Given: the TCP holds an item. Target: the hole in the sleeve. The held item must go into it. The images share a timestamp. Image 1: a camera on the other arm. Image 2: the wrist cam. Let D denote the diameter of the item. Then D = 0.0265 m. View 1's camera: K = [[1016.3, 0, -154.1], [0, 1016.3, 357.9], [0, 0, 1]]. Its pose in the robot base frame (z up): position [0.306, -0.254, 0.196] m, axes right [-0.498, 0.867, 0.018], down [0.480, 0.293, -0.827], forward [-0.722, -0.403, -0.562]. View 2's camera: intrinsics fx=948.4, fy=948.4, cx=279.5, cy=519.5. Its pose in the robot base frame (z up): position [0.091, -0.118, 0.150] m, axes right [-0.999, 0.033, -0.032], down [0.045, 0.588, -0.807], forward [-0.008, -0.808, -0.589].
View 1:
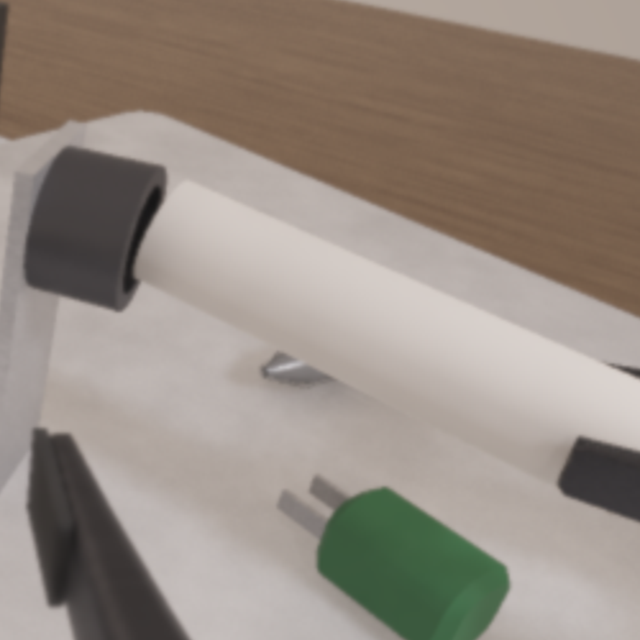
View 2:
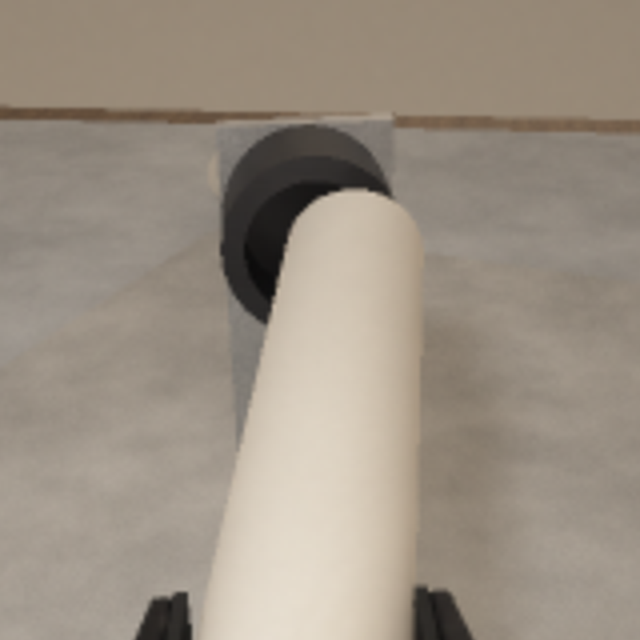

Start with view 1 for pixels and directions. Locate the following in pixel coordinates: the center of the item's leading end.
(163, 230)
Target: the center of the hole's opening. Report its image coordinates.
(142, 240)
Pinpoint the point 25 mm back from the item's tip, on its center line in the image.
(259, 275)
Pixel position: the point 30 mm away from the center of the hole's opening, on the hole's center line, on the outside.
(271, 272)
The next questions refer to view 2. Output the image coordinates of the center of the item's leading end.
(354, 255)
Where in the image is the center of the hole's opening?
(313, 251)
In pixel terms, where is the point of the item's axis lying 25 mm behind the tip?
(345, 326)
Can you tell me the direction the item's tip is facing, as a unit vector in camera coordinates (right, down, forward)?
[0.12, -0.70, 0.71]
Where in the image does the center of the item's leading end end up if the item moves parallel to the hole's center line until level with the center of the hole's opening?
(352, 249)
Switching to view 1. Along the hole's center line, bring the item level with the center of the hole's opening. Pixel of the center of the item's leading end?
(151, 227)
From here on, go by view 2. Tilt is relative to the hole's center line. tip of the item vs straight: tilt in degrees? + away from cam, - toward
-6°
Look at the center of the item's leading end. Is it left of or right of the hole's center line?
right
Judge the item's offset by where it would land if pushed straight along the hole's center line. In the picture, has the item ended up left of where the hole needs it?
No
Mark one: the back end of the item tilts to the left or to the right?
left
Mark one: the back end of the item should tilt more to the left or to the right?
right
